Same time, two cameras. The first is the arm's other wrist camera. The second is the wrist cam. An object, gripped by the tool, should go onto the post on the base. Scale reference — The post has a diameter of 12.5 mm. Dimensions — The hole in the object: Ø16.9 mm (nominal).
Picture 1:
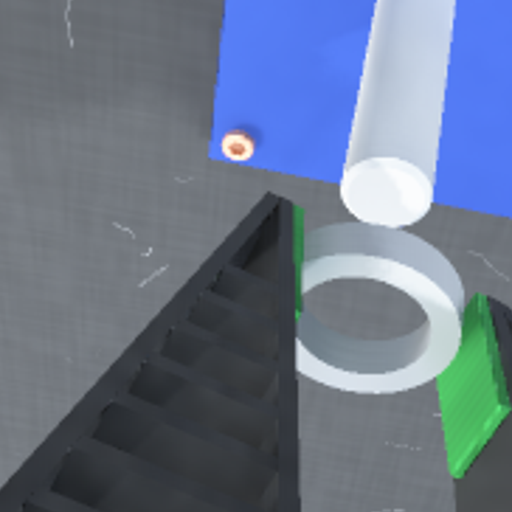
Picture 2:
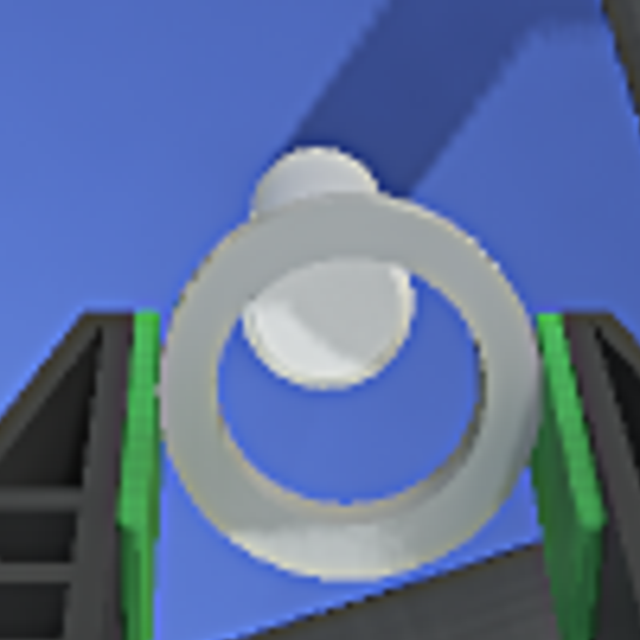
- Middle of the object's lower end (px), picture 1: (367, 293)
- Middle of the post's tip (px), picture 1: (385, 197)
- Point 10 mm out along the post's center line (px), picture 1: (377, 248)
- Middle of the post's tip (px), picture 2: (326, 306)
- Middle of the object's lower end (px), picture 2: (347, 376)
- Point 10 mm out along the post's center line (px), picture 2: (329, 329)
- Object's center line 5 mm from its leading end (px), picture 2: (350, 391)
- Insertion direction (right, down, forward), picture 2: [0.01, -0.21, 0.98]
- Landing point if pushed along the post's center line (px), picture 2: (340, 325)
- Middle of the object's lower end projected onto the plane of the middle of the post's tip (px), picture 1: (384, 187)

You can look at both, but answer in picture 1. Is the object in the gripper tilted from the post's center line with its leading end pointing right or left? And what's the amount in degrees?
1° right

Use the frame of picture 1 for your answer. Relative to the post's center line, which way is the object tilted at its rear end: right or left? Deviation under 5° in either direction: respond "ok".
ok

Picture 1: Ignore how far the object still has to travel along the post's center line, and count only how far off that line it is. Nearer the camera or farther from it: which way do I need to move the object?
Farther from it.

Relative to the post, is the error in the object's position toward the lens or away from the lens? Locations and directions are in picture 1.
Toward the lens

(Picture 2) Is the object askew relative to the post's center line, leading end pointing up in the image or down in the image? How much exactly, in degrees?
0°

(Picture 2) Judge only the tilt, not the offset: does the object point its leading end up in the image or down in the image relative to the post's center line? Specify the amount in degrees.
0°
